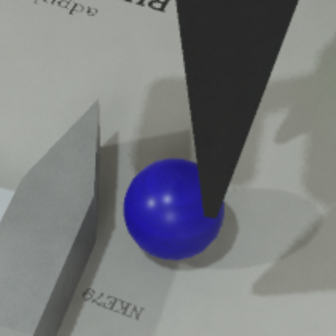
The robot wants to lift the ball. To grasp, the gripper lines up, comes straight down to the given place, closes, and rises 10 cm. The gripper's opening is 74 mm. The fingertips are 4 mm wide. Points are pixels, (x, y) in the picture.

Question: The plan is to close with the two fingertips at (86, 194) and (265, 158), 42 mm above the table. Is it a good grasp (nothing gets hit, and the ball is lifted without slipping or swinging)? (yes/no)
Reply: no
